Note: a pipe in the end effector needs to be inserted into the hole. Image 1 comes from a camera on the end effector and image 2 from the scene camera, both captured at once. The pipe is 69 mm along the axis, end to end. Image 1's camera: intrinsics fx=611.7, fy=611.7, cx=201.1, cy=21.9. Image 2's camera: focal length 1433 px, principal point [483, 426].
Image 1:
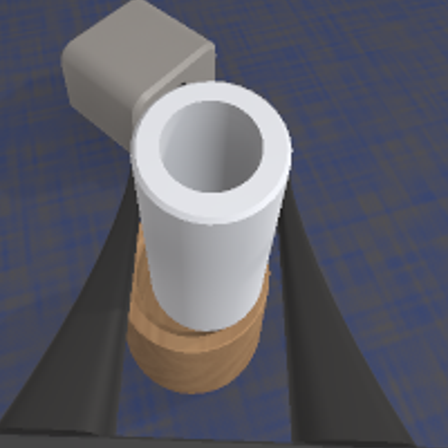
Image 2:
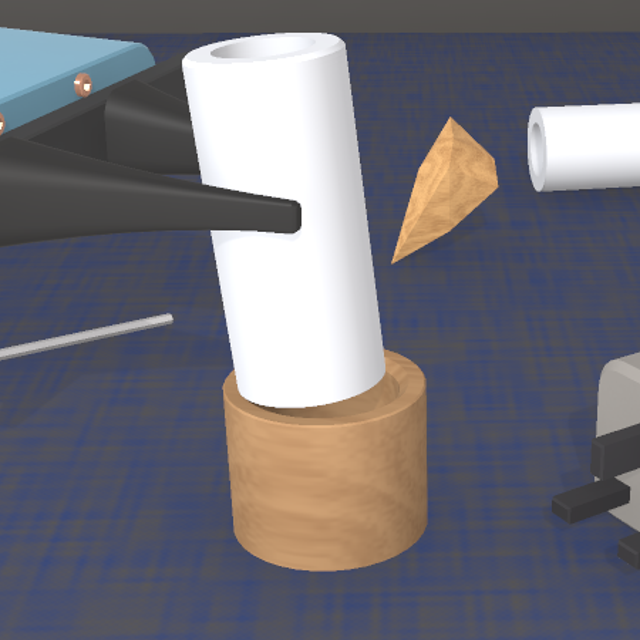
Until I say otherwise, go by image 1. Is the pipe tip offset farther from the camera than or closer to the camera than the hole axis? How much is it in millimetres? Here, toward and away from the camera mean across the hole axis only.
closer, 1 mm
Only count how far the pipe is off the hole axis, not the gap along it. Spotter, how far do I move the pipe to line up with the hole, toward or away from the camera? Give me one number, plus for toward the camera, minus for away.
-1 mm
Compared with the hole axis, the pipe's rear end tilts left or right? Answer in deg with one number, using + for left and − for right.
0
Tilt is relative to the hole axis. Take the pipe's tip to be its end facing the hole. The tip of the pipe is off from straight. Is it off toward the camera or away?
away
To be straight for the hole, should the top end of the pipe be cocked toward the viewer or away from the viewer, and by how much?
Away from the viewer, 6°
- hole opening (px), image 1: [192, 269]
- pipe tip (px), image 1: [206, 270]
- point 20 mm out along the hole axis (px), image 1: [192, 234]
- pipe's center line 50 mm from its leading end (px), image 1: [209, 188]
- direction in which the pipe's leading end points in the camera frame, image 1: [-0.01, 0.66, 0.75]
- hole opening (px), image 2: [325, 381]
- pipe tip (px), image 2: [312, 376]
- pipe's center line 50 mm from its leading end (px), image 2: [277, 143]
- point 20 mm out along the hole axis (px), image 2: [321, 294]
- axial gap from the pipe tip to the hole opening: 3 mm
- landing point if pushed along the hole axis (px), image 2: [312, 388]
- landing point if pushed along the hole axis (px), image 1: [206, 274]
